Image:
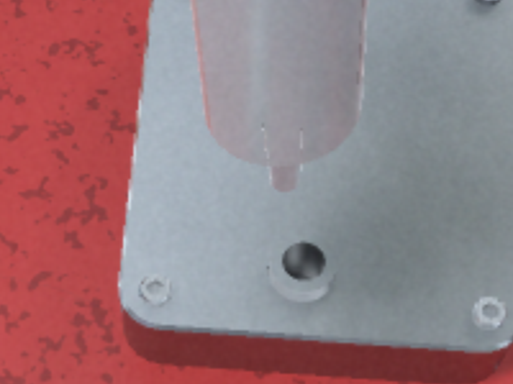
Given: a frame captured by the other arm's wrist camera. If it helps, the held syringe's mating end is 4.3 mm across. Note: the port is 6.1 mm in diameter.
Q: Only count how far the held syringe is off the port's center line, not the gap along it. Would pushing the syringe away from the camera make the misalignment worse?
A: No
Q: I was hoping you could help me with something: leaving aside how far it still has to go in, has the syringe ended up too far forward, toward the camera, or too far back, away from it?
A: forward
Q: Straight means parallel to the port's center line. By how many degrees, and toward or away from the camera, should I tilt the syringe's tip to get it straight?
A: 5 degrees, away from the camera.
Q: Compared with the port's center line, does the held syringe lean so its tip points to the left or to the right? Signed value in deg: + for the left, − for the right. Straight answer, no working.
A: -7
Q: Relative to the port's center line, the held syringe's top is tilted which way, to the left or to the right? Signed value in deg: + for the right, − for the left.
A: -7
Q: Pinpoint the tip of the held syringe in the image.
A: (285, 180)
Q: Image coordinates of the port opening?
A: (303, 261)
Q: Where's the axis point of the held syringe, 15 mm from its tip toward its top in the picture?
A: (281, 85)
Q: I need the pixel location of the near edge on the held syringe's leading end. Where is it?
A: (282, 192)
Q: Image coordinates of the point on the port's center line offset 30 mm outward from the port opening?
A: (329, 133)
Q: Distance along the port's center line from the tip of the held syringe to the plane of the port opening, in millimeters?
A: 28.6 mm
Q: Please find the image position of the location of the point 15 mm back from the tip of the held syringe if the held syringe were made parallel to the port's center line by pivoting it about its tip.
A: (297, 97)
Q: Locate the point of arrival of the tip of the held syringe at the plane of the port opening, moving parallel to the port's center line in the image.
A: (268, 295)
